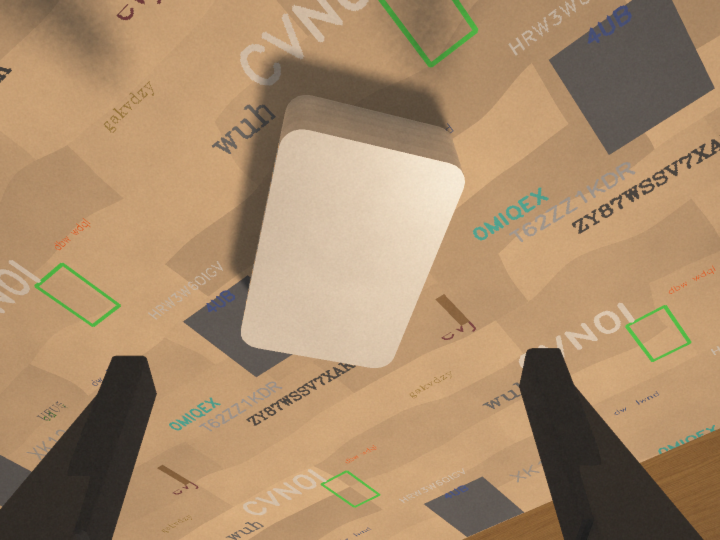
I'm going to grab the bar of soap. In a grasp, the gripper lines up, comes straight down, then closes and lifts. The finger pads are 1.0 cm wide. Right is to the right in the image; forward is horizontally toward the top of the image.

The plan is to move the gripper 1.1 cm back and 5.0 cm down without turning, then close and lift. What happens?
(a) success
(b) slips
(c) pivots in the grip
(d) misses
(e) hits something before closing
d
